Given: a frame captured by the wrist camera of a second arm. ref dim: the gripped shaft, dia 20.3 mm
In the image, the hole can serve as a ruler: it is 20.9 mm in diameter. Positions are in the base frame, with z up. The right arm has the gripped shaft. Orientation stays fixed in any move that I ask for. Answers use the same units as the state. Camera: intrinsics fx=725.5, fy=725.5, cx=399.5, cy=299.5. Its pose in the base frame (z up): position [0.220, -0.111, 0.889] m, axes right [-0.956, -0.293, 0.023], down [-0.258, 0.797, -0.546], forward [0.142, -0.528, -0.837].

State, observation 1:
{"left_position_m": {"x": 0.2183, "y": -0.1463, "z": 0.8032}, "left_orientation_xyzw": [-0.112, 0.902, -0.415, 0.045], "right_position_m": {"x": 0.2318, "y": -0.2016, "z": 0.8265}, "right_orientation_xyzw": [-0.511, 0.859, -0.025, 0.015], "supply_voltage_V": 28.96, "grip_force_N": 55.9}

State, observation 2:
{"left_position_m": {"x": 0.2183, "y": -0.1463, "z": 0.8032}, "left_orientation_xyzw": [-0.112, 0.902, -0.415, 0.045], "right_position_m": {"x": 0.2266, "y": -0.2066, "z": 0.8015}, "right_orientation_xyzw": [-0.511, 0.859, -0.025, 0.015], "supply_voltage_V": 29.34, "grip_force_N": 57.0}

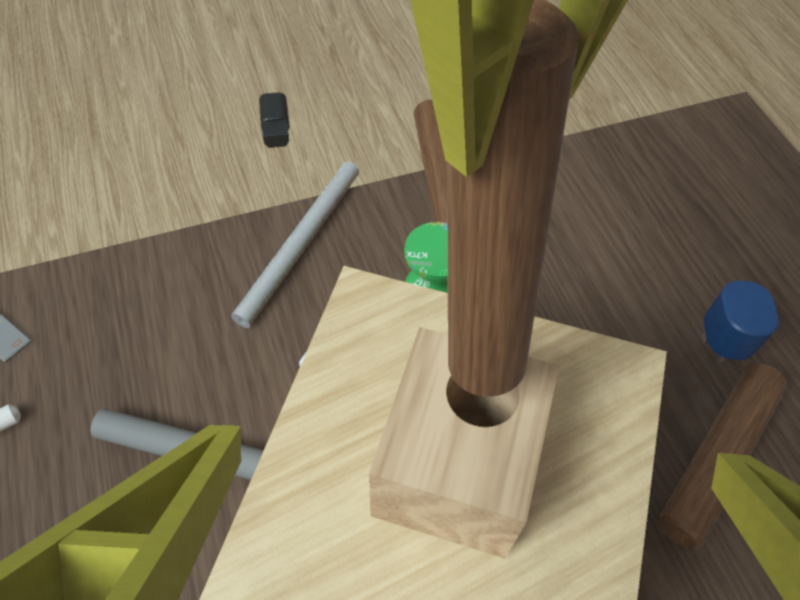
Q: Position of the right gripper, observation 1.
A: {"x": 0.2318, "y": -0.2016, "z": 0.8265}
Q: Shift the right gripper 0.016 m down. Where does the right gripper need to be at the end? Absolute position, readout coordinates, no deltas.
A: {"x": 0.2266, "y": -0.2066, "z": 0.7855}
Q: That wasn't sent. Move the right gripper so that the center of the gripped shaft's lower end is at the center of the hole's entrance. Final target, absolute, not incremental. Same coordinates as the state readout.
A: {"x": 0.2258, "y": -0.2082, "z": 0.7830}
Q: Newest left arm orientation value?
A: [-0.112, 0.902, -0.415, 0.045]
